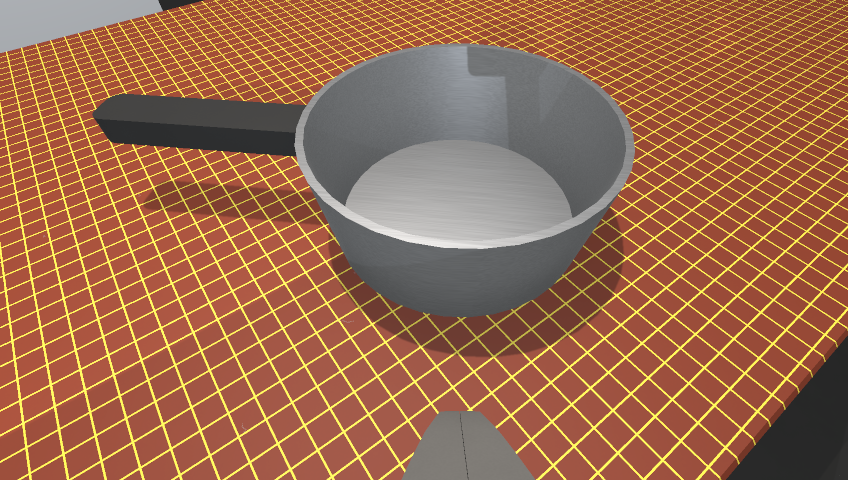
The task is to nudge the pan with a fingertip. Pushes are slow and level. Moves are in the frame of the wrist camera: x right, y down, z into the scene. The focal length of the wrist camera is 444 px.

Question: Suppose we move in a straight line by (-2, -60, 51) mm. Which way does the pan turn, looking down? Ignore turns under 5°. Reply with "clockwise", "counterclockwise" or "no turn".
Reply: no turn
